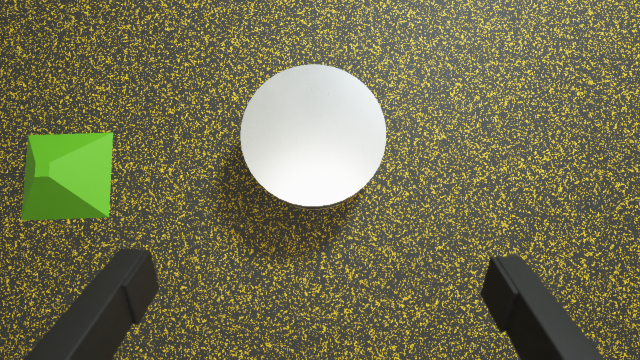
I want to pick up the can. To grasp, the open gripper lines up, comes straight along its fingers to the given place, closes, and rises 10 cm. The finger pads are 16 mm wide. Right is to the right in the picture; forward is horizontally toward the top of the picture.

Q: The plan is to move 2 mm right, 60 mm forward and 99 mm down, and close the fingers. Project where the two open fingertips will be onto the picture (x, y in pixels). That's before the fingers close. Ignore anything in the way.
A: (236, 154) and (411, 157)

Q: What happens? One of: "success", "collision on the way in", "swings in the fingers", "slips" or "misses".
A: success
